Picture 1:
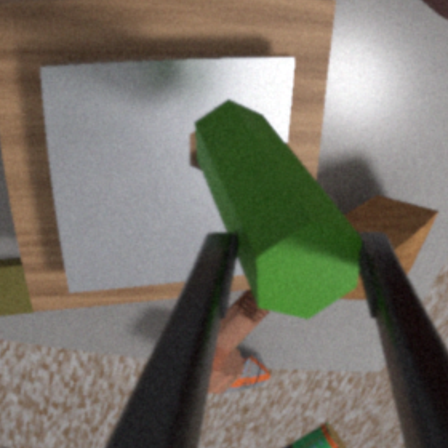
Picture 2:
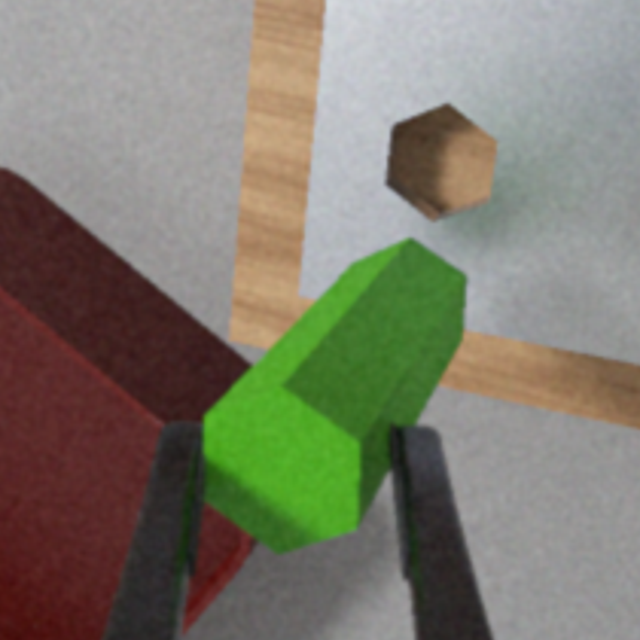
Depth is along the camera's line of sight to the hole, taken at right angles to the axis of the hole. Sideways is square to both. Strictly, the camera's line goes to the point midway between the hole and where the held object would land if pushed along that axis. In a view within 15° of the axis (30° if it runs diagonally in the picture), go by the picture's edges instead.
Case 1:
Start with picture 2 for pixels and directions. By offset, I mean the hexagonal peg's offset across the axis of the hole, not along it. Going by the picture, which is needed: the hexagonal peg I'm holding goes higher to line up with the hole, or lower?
higher

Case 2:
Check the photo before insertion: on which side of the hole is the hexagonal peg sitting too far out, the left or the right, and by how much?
The right, 1.8 mm

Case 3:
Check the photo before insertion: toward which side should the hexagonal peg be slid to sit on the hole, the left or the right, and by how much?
The left, 1.8 mm

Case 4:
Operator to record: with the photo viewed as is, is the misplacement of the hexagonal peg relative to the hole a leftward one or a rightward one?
Rightward

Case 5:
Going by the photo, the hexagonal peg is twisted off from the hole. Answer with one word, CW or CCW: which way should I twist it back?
CW
